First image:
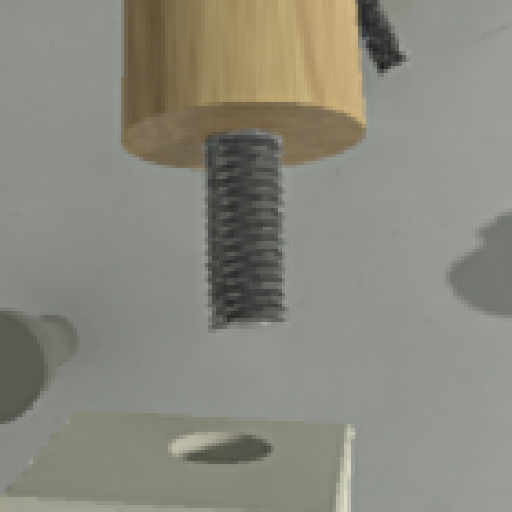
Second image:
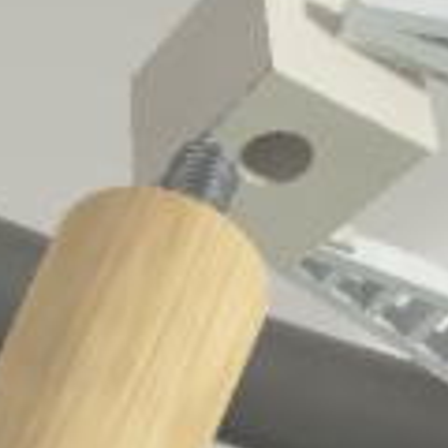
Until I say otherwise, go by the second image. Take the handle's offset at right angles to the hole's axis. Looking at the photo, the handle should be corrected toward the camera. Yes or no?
No

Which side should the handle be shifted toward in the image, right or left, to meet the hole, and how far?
Right, 10 mm

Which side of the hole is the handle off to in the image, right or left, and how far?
Left, 10 mm

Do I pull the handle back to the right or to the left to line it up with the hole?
right

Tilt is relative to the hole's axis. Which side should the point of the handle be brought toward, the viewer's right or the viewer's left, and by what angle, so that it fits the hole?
The viewer's left, 18°

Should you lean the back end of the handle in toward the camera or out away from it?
away
